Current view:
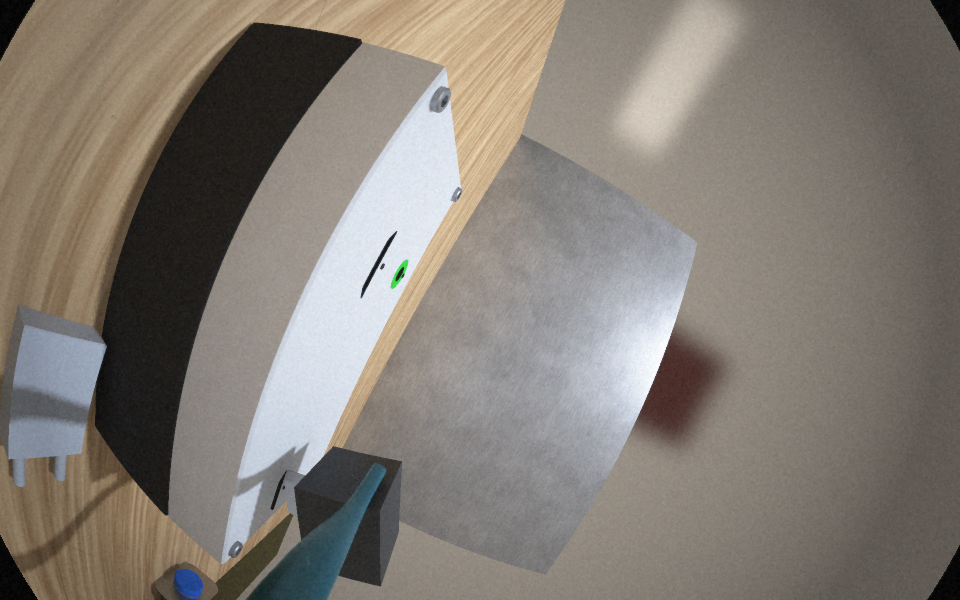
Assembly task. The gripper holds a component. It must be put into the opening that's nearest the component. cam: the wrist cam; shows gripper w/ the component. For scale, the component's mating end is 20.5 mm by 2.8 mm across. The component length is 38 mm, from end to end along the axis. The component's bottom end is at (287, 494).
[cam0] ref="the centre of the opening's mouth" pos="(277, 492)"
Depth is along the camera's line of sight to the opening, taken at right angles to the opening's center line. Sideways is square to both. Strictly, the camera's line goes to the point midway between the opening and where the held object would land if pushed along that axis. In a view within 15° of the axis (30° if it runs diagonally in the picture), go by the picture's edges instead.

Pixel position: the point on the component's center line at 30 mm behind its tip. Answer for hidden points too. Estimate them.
(368, 518)
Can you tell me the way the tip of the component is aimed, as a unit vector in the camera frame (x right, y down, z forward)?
[-0.99, -0.13, -0.02]
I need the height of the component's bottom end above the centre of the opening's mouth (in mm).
4 mm
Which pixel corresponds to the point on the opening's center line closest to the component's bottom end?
(285, 498)
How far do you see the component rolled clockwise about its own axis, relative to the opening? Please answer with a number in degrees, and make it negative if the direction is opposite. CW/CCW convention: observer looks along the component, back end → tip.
-2.1
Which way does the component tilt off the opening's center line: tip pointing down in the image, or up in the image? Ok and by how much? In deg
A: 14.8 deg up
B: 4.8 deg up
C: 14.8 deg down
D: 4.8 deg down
C
